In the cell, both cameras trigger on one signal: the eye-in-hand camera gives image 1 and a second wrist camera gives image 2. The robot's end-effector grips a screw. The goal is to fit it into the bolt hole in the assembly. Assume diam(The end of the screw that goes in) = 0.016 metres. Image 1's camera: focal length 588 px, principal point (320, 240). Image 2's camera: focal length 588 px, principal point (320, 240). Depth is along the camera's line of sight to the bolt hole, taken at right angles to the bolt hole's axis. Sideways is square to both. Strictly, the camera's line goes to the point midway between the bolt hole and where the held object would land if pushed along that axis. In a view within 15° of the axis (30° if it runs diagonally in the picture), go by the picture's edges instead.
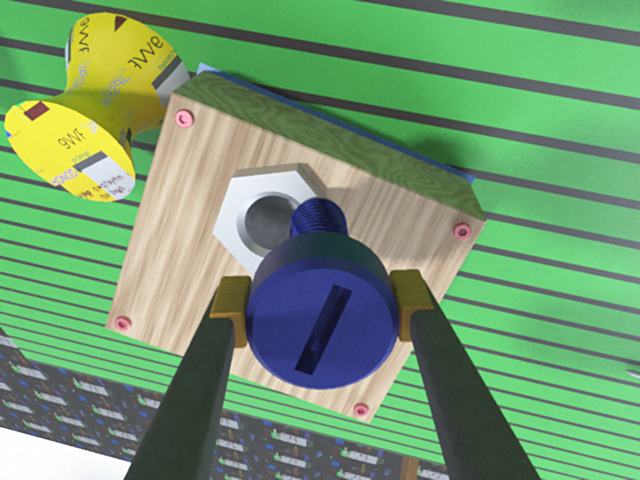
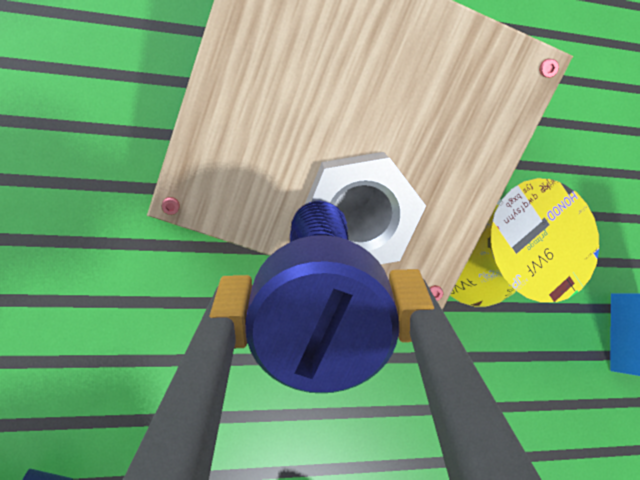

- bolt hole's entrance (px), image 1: (273, 226)
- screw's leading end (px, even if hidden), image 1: (318, 222)
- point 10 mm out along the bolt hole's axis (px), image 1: (268, 241)
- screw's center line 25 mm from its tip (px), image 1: (319, 260)
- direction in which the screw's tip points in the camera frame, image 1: [-0.02, -0.40, 0.92]
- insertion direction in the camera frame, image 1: [0.07, -0.43, 0.90]
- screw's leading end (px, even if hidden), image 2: (318, 225)
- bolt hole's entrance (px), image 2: (363, 216)
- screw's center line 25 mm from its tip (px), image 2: (320, 264)
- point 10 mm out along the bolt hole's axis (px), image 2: (369, 228)
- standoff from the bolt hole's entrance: 0.8 mm
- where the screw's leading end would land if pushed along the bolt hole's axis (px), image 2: (318, 224)
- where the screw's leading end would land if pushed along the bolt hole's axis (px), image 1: (318, 221)
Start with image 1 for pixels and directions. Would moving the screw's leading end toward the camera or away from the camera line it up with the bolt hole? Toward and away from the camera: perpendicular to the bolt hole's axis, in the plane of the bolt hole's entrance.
away
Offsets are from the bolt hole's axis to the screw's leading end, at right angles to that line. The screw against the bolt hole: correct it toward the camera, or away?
away
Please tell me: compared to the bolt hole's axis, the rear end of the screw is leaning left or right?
right
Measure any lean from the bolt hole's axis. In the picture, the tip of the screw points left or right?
left
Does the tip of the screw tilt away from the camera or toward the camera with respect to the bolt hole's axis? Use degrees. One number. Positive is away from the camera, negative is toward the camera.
3
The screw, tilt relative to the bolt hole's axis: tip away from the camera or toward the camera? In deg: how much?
3 degrees away
